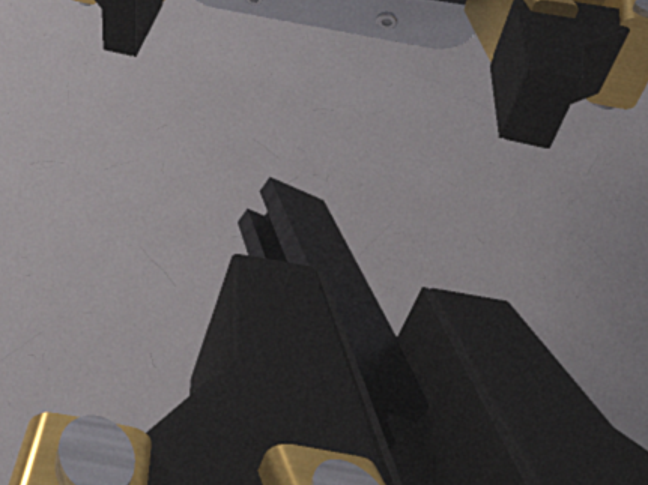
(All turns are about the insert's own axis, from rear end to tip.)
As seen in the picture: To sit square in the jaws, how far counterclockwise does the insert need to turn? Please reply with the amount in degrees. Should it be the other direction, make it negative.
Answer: 17
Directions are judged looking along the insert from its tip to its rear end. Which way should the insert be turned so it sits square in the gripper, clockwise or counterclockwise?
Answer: Clockwise
